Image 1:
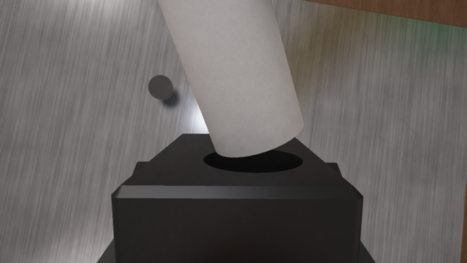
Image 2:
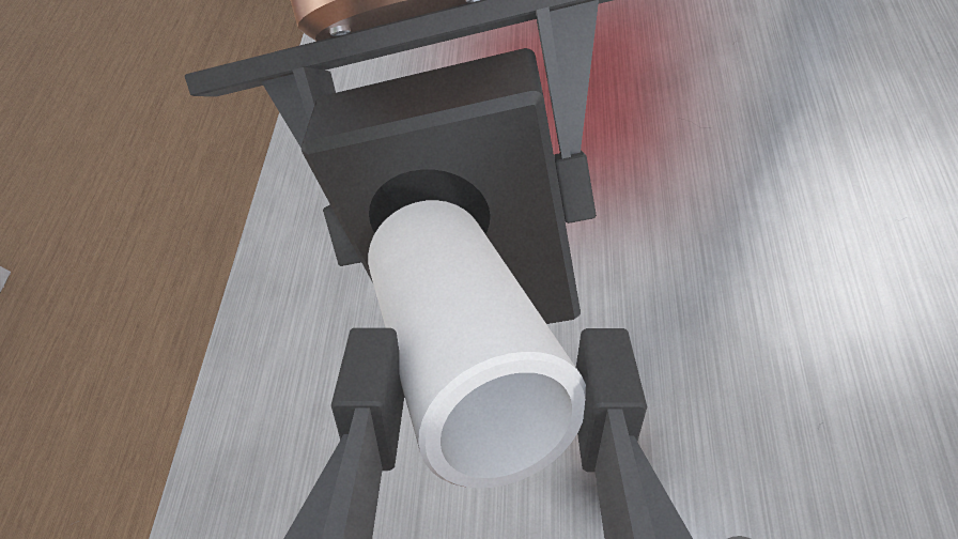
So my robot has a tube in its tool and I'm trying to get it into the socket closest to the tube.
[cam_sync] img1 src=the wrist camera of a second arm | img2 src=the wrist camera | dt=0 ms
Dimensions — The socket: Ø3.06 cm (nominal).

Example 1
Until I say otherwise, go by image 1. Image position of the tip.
[258, 134]

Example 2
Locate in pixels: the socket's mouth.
[252, 158]

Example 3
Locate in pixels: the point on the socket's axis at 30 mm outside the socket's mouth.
[253, 59]

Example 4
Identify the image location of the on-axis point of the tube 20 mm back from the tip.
[239, 76]

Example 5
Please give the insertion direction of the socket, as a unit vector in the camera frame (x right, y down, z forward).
[0.00, 0.99, 0.15]

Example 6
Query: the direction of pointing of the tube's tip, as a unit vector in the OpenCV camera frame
[0.32, 0.89, 0.32]

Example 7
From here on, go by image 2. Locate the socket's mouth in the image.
[429, 218]

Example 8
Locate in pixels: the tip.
[427, 255]

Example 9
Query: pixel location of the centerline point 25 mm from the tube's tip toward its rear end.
[452, 308]

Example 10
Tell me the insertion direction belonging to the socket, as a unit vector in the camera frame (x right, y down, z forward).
[-0.02, -0.72, 0.70]

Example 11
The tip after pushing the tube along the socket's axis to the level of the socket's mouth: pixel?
[428, 237]

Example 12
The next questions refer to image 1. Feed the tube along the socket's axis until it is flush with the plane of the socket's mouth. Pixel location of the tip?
[257, 154]

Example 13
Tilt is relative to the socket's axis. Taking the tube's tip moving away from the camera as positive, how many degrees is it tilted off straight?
13°

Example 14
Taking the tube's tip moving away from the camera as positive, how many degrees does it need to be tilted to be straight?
-13°

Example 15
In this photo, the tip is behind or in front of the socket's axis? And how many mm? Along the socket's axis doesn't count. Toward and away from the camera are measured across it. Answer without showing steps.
6.1 mm behind

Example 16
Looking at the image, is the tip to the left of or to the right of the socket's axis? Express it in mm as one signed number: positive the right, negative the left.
1.7

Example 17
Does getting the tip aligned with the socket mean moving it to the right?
no
